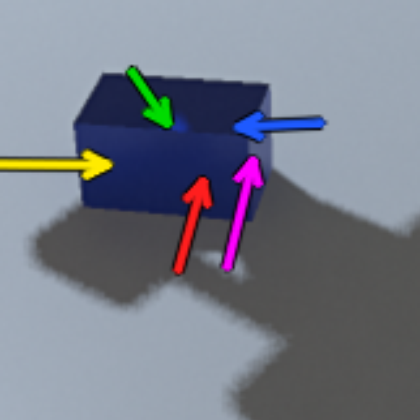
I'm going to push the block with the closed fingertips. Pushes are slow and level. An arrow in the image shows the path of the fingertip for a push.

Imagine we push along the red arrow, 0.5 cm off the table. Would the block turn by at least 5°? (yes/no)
yes

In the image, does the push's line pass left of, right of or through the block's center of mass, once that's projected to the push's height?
Right of it

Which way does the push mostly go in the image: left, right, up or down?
up

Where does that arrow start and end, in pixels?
From (178, 270) to (202, 181)
